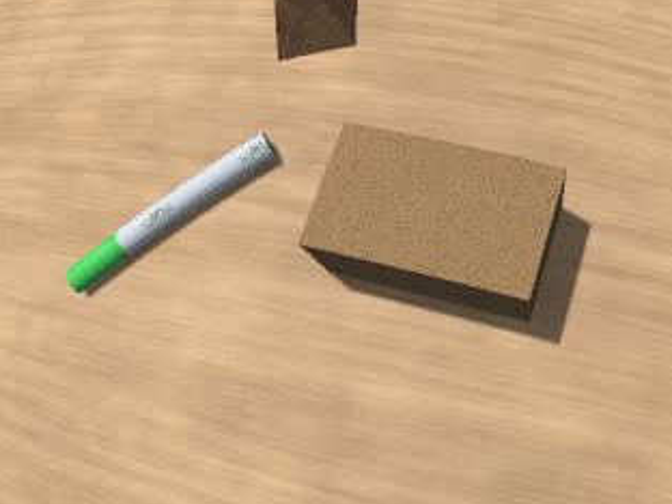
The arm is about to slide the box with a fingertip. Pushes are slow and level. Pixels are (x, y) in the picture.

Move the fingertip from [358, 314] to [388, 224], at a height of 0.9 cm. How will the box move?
It slides, and turns clockwise by about 20° (seen from above).
